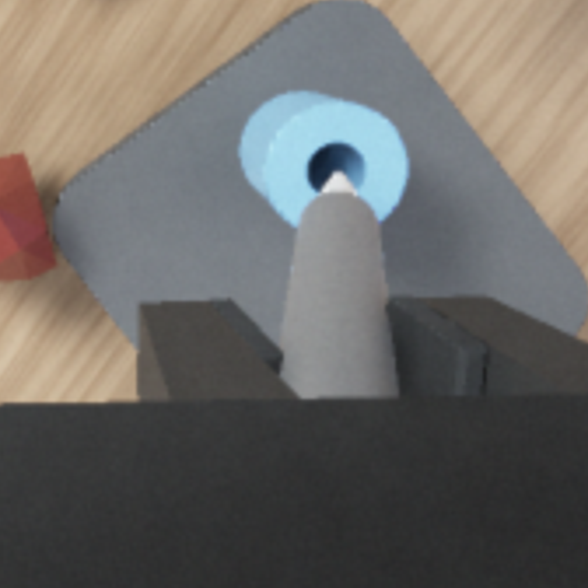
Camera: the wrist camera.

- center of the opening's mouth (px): [335, 170]
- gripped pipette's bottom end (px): [338, 177]
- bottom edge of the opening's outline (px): [334, 199]
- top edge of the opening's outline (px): [337, 141]
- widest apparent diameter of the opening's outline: 61 px
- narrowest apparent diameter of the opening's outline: 57 px
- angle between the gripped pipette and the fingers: 20 degrees
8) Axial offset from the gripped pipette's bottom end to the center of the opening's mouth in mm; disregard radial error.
Can't tell exactly when looking along the axis: about 0 to 18 mm. A look from the side would settle it.
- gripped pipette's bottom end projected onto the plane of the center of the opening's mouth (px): [336, 176]
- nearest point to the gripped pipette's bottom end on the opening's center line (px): [338, 172]
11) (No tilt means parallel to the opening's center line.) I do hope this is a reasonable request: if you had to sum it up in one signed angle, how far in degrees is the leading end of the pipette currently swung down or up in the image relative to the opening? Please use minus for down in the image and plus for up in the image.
+5°
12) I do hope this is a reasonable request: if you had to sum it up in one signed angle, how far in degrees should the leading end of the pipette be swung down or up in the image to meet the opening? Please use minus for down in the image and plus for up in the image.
-5°
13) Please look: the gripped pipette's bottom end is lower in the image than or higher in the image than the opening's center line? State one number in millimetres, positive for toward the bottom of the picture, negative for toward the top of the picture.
0.8
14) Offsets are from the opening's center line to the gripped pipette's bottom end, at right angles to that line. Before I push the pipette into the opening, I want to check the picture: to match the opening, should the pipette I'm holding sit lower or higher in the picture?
higher
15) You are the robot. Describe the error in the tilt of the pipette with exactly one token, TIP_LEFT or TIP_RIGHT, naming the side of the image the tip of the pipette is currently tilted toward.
TIP_RIGHT
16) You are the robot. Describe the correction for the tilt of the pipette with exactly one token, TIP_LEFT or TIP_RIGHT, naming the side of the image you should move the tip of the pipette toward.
TIP_LEFT
